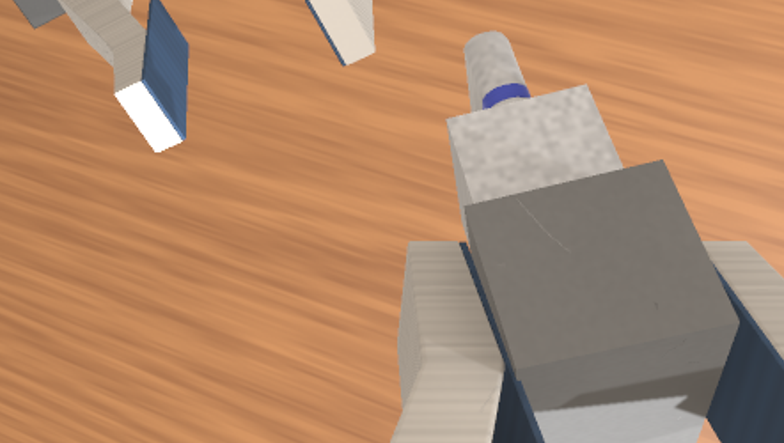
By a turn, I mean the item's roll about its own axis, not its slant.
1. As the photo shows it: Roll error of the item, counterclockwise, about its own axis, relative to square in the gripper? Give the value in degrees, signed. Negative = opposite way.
15.6
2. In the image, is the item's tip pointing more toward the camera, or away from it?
away
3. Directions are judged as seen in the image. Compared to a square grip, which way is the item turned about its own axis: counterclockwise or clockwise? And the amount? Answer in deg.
counterclockwise, 15.6 deg
